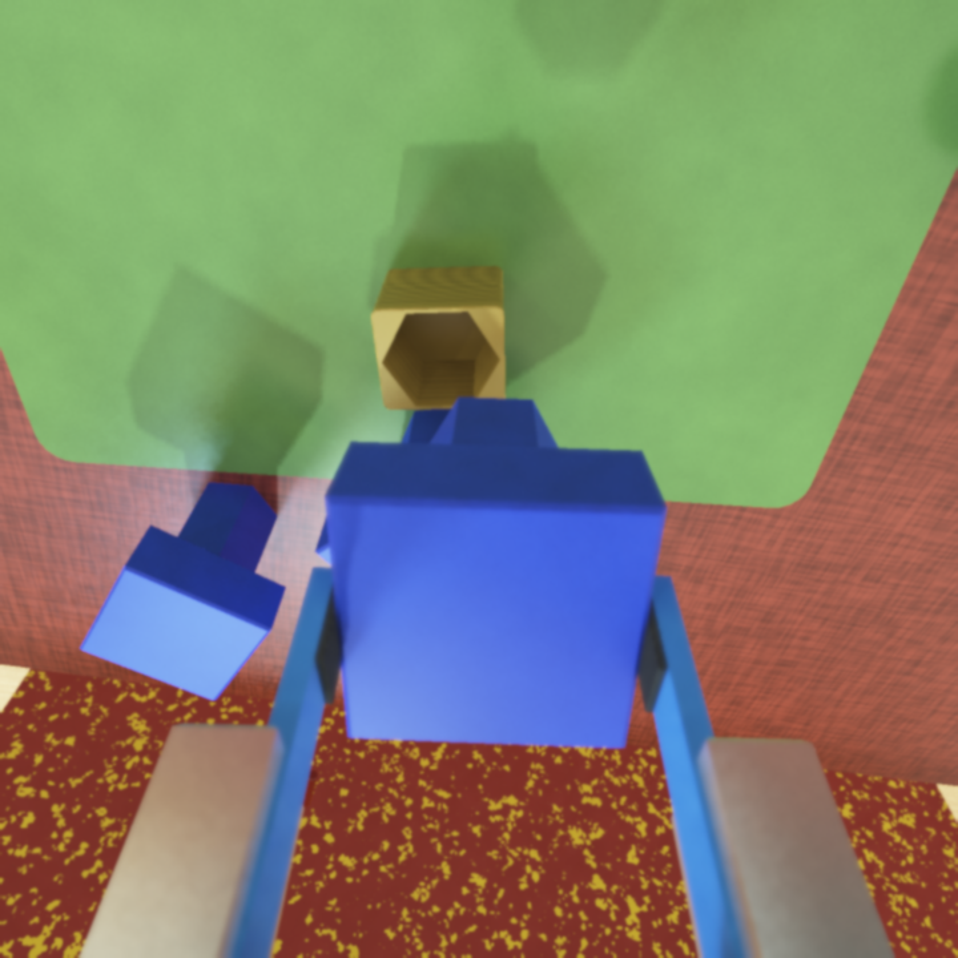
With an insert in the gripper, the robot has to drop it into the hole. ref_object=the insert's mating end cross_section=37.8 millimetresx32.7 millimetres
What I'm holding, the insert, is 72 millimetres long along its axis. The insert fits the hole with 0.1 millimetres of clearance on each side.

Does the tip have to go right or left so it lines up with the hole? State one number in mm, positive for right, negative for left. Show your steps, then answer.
Tip at [493, 455], hole at [440, 361]
Gap along the axis ≈ 46.1 mm
Pushed straight in, it lands at [494, 373]
Its miss has a component of 54.2 px right
Scale that way ≈ 3.12 px/mm
Offset = 54.2 / 3.12 = 17.4 mm
So: -17.4
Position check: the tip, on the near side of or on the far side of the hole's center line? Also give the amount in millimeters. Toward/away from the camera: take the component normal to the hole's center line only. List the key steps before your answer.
Tip at [493, 455], hole at [440, 361]
Gap along the axis ≈ 46.1 mm
Pushed straight in, it lands at [494, 373]
Its miss has a component of 8.3 px to the far side
Scale that way ≈ 2.8 px/mm
Offset = 8.3 / 2.8 = 3.0 mm
So: 3.0 mm to the far side
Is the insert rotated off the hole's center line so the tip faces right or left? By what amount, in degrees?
1 degree right
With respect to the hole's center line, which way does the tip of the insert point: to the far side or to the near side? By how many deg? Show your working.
Tip at [493, 455]
50 mm back along its center line: [491, 563]
If it were straight, that would be at [492, 593]
The difference has a component of 28.0 px to the near side
At about 3.49 px/mm, that's 28.0 / 3.49 = 8.0 mm
Its back end leans asin(8.0 / 50) = 9° that way, so its tip points to the far side
So: 9 degrees to the far side
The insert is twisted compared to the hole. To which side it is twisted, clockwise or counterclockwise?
Clockwise
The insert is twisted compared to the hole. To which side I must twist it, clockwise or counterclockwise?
Counterclockwise
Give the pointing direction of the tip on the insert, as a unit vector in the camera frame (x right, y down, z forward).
[0.03, -0.46, 0.89]
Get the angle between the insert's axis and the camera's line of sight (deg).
26
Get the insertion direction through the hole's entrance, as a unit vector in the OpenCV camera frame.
[0.02, -0.60, 0.80]
